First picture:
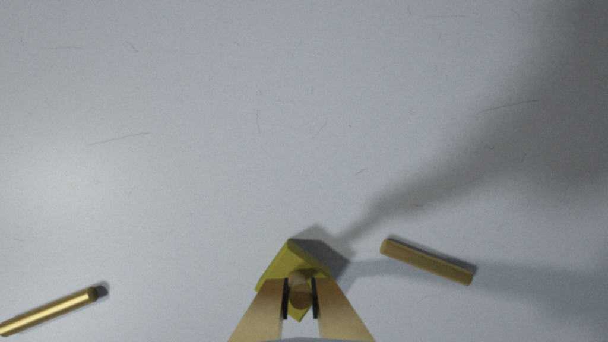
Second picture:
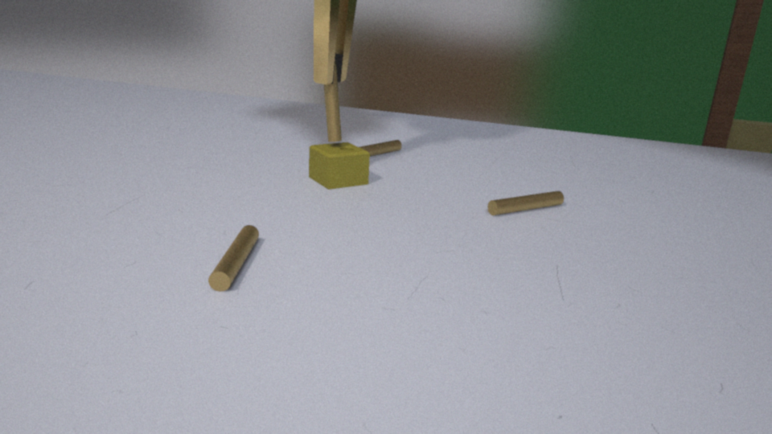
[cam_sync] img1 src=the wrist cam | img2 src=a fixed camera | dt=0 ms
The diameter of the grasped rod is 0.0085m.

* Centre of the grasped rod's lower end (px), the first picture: [295, 278]
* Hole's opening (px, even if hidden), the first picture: [296, 293]
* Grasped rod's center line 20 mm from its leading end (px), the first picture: [297, 284]
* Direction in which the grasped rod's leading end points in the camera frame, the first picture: [-0.07, 0.19, 0.98]
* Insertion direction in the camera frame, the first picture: [-0.01, 0.05, 1.00]
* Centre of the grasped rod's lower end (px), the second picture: [335, 140]
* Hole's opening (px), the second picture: [346, 148]
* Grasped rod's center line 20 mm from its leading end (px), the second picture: [332, 108]
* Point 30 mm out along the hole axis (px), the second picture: [348, 99]
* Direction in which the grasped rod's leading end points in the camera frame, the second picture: [0.06, 0.97, 0.24]
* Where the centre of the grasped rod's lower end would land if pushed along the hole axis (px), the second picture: [334, 146]
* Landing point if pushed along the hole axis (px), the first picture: [295, 276]
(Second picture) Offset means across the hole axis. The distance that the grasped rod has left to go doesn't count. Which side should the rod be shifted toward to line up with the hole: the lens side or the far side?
the lens side
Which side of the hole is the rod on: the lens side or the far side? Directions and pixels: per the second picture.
the far side
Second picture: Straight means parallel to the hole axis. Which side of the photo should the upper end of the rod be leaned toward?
The right.
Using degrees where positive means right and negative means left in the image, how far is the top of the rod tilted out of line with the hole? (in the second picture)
-5.7°
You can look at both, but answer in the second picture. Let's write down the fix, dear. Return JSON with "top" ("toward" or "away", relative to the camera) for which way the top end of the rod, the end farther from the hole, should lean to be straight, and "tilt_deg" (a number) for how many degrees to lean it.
{"top": "toward", "tilt_deg": 6.7}
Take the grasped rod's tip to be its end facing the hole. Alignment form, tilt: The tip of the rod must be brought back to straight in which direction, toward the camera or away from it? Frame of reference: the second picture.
The tip must be brought back 6.7° away from the camera.
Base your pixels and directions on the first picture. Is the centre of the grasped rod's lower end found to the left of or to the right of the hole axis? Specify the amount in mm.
1 mm left
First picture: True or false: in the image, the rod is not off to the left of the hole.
False
